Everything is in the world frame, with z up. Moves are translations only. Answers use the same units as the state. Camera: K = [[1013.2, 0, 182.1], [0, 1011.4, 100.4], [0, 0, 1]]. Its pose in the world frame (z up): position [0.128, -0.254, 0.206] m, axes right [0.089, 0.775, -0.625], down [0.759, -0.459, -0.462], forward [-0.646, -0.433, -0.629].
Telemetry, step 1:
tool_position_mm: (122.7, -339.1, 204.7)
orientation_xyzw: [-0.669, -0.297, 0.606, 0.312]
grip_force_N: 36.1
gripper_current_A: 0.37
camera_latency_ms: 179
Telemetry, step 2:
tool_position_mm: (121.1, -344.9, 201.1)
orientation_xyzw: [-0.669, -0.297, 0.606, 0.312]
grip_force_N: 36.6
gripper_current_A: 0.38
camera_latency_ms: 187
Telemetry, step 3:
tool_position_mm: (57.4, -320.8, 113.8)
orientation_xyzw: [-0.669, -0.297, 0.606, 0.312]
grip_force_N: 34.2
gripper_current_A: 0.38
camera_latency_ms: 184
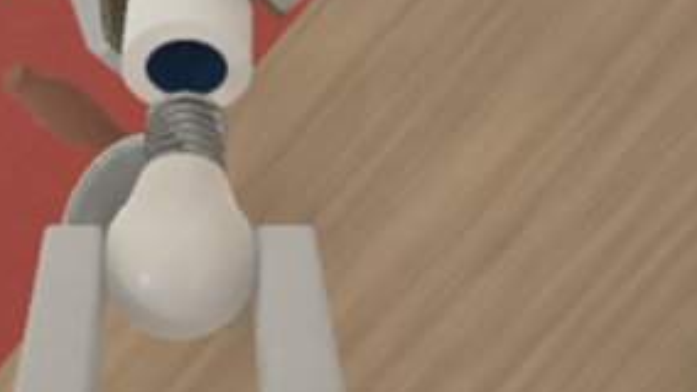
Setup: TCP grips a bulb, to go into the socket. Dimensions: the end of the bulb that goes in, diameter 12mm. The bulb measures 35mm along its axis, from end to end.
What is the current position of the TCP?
(57.4, -320.8, 113.8)
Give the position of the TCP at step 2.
(121.1, -344.9, 201.1)
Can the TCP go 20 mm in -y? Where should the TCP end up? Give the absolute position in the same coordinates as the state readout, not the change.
(57.4, -340.8, 113.8)
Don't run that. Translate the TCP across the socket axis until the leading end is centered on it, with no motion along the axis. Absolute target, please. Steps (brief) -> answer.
Now at (57.4, -320.8, 113.8)
Move by (0.0, -0.3, 0.2)
x: 57.4 + 0.0 = 57.4
y: -320.8 - 0.3 = -321.1
z: 113.8 + 0.2 = 114.0
Final answer: (57.4, -321.1, 114.0)
